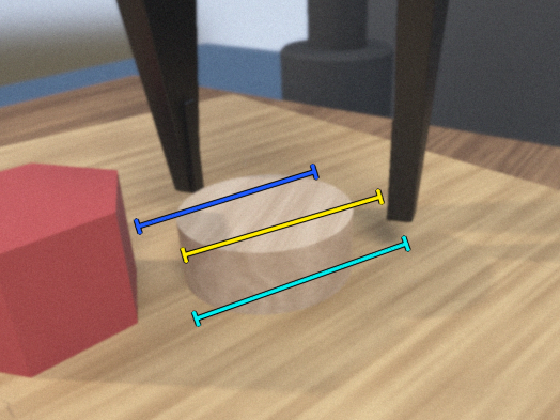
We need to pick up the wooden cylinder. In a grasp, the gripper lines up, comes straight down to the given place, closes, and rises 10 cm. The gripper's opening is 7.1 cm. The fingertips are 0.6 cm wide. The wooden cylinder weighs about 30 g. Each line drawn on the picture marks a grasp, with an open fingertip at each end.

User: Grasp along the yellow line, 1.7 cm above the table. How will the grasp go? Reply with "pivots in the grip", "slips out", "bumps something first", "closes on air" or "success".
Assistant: success
